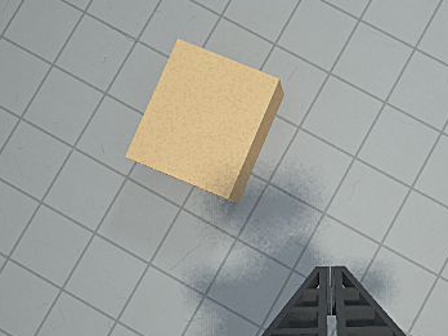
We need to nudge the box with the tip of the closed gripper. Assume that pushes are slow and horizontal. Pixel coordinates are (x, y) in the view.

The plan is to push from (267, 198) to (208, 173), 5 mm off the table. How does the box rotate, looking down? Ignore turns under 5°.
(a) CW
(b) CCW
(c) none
a
